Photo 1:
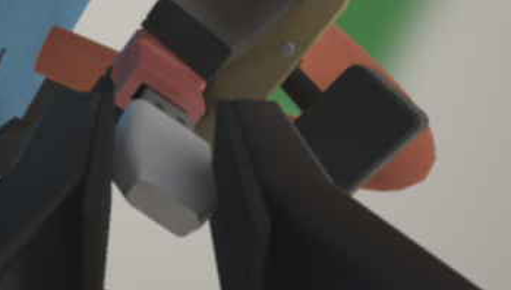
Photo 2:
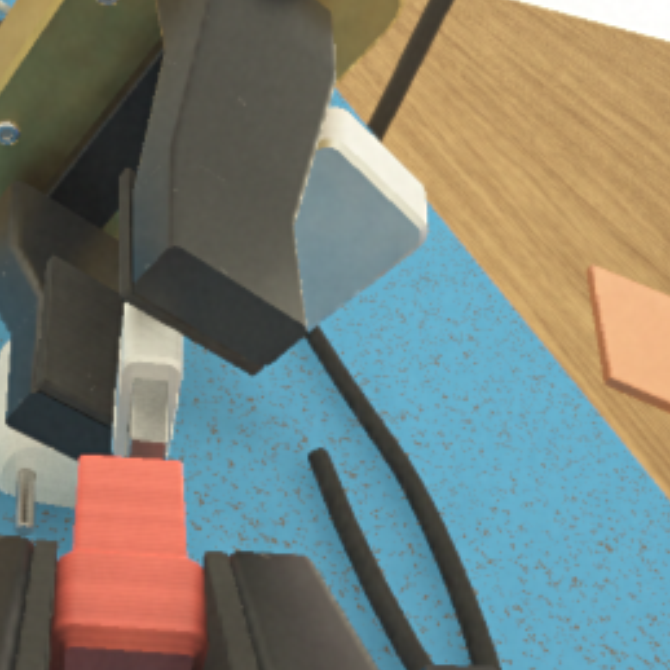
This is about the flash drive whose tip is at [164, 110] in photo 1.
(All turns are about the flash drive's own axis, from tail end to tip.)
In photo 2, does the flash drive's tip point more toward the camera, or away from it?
Toward
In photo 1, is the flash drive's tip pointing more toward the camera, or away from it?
Away
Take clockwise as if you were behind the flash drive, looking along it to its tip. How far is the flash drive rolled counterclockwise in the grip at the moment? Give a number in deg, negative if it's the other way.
-32
